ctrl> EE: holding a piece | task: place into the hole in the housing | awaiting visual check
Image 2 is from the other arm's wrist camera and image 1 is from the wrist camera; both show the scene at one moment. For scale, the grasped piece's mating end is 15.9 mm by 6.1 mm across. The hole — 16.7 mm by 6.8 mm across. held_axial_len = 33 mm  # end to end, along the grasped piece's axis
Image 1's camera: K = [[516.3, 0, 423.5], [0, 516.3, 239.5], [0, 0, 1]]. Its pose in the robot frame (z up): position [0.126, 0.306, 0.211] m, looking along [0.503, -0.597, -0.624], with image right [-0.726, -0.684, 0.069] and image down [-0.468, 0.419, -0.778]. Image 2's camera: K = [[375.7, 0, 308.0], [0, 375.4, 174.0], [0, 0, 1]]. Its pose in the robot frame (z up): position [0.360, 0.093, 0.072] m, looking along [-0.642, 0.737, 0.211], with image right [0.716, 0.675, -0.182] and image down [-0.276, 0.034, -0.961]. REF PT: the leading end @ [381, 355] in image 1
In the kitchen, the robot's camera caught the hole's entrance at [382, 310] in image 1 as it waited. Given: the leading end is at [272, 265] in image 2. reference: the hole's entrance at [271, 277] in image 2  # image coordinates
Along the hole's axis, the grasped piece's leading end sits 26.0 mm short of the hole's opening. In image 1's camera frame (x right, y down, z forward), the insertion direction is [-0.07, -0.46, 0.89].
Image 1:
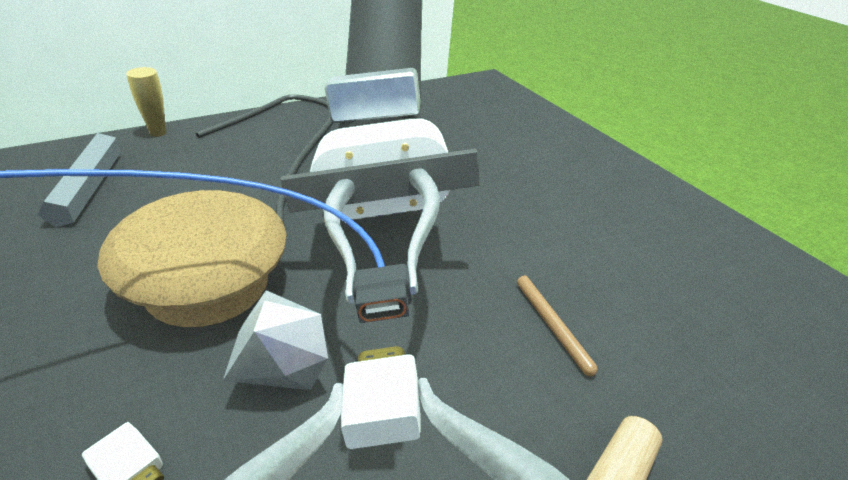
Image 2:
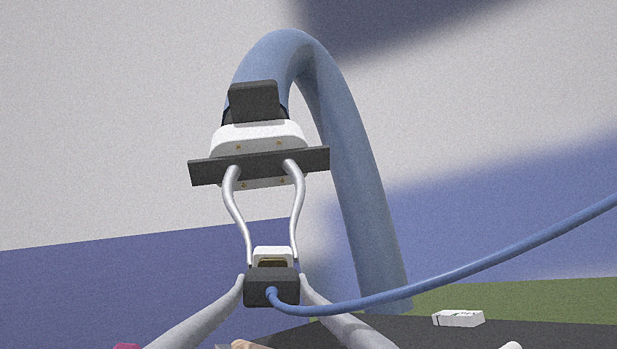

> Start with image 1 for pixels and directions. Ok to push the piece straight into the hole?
Yes. It's lined up and straight, so slide it straight in.

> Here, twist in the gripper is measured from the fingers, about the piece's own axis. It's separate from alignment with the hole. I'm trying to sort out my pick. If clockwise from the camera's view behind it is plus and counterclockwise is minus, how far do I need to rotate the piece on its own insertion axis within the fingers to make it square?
8°

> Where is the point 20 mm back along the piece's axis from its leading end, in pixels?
[381, 398]

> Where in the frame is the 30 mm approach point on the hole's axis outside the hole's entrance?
[382, 362]

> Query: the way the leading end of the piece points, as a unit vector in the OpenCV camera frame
[-0.07, -0.46, 0.89]

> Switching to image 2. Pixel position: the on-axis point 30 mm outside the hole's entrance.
[272, 263]

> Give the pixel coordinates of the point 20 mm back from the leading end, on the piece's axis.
[272, 258]

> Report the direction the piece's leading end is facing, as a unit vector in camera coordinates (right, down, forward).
[0.09, -0.02, -1.00]

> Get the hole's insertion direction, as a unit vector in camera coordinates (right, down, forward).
[0.09, -0.02, -1.00]

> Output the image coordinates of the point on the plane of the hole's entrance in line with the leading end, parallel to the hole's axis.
[272, 277]

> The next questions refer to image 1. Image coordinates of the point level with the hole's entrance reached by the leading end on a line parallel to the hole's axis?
[381, 310]

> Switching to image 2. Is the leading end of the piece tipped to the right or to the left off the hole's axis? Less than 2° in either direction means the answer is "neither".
neither
